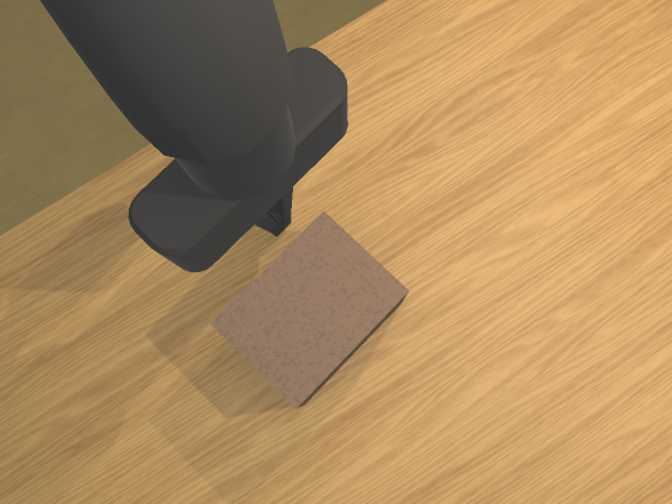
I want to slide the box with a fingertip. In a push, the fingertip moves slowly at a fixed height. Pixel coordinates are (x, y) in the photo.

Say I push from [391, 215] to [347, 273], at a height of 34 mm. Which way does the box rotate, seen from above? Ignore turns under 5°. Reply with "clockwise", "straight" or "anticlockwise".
straight
